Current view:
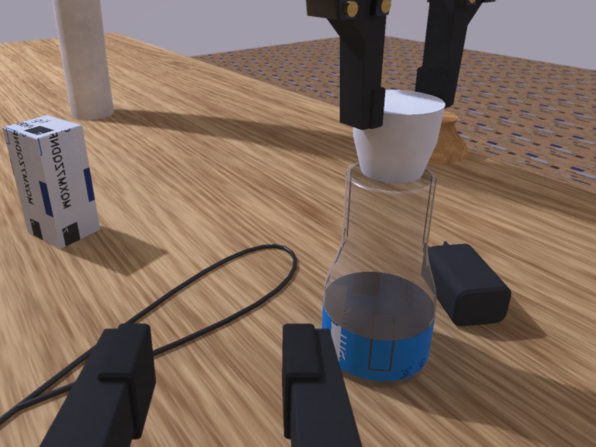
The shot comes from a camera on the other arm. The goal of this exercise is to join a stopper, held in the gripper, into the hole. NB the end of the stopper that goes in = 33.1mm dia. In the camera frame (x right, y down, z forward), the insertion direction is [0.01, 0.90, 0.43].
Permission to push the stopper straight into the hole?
Yes. It's lined up and straight, so guide it straight in.
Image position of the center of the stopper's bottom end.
(391, 170)
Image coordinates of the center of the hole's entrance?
(390, 174)
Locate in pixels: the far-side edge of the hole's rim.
(392, 159)
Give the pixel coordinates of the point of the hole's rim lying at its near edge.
(389, 190)
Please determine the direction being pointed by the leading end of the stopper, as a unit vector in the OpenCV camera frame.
[0.01, 0.90, 0.43]
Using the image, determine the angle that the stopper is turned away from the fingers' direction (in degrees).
0
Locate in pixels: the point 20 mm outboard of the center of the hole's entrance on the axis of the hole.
(395, 128)
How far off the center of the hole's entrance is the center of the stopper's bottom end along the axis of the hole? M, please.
0.0015 m
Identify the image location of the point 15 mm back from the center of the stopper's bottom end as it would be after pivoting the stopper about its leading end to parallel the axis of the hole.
(394, 136)
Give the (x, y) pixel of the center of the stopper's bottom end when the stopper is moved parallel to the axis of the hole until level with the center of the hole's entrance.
(390, 174)
